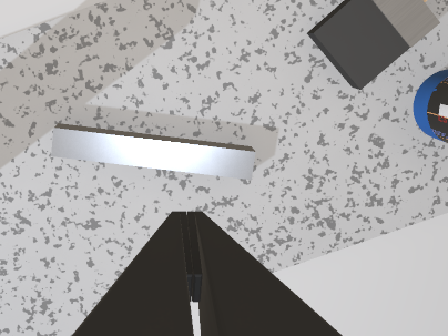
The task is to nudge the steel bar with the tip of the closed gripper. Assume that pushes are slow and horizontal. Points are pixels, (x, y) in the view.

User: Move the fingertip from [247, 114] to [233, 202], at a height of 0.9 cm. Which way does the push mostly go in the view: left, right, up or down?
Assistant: down

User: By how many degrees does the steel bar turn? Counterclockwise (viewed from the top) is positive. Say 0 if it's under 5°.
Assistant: -30
